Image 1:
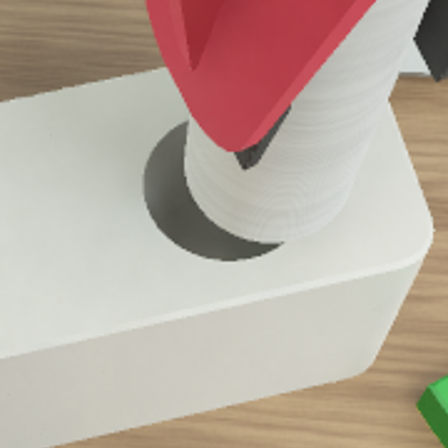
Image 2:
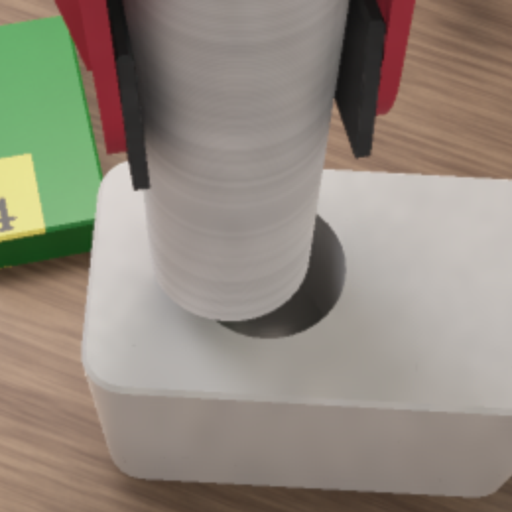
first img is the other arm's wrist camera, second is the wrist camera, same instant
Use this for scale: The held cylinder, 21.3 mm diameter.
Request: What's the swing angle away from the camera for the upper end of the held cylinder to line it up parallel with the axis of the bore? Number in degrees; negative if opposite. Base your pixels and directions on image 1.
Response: +3
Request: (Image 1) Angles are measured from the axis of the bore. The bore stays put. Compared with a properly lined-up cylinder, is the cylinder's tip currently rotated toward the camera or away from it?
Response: The tip is rotated 3° away from the camera.
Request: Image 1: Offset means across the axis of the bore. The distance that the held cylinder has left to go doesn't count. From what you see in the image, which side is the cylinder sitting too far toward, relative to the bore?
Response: The right
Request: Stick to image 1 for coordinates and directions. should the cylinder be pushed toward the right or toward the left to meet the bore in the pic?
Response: toward the left
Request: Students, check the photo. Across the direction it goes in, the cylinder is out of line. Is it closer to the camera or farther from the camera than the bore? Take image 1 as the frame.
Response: Farther
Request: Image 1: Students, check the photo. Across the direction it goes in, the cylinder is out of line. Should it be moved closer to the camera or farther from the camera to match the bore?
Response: Closer
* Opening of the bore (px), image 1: [227, 184]
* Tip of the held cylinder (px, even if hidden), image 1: [267, 172]
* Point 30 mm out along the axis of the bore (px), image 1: [247, 40]
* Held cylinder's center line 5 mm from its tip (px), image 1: [271, 153]
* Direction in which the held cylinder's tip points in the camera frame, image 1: [-0.01, 0.28, 0.96]
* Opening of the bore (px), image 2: [266, 266]
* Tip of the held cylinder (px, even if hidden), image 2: [229, 259]
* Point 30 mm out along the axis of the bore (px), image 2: [280, 129]
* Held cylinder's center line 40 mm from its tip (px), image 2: [234, 35]
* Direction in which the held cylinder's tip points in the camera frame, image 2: [-0.02, 0.36, 0.93]
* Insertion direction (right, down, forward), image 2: [-0.02, 0.30, 0.95]
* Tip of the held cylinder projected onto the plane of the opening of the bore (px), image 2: [229, 263]
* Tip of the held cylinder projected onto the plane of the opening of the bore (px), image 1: [266, 176]
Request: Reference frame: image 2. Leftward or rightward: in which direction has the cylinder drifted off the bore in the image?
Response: Leftward
